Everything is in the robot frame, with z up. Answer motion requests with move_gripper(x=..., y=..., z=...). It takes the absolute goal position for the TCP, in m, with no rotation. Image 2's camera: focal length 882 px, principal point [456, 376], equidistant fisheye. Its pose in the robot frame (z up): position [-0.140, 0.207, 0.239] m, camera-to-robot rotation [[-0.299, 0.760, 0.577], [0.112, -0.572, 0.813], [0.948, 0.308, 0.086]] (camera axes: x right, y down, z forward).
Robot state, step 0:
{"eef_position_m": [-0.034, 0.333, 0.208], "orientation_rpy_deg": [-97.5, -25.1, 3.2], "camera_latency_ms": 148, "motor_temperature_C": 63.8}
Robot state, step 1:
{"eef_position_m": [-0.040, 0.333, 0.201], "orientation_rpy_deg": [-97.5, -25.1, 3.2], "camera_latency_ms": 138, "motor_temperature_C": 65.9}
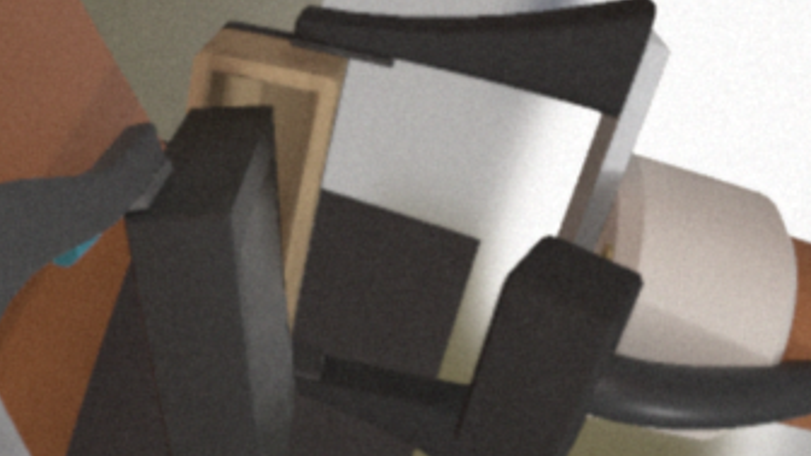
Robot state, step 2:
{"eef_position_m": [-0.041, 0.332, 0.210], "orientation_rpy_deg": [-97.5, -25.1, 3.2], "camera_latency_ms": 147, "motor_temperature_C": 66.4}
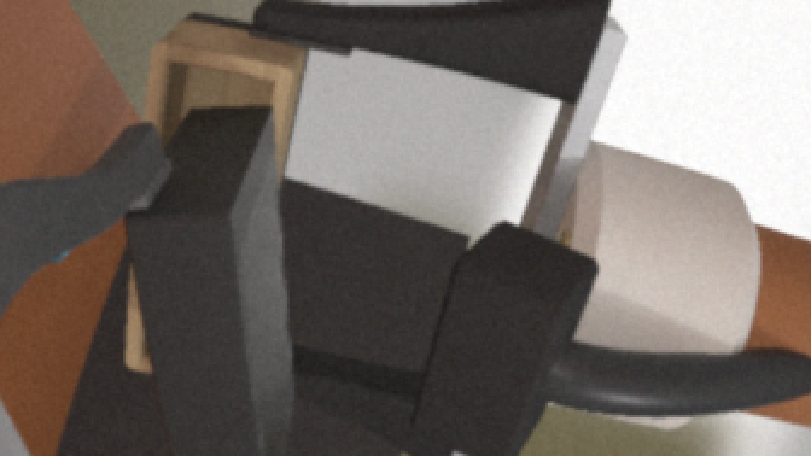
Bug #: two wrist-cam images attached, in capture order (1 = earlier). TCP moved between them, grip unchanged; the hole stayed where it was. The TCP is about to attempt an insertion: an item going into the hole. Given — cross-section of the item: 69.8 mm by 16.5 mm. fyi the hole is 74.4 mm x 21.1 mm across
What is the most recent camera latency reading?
147 ms

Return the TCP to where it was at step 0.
move_gripper(x=-0.034, y=0.333, z=0.208)
